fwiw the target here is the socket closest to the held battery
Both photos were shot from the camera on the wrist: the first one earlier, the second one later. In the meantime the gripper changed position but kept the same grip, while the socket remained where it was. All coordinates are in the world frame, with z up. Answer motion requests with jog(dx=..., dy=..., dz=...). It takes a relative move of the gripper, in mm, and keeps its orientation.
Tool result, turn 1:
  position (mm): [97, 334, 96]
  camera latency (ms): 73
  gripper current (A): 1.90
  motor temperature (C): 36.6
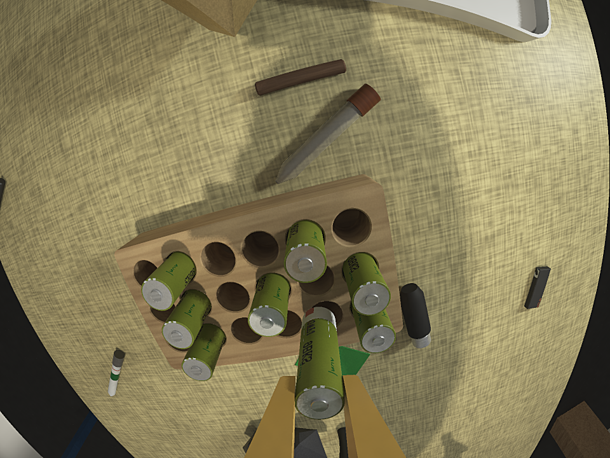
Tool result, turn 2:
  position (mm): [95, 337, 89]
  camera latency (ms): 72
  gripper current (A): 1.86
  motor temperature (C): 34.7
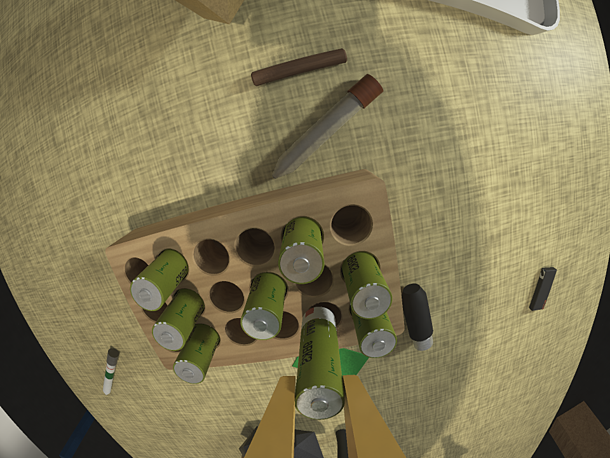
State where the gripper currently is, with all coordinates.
[95, 337, 89]

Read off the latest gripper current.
1.86 A

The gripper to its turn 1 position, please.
jog(dx=2, dy=-3, dz=7)
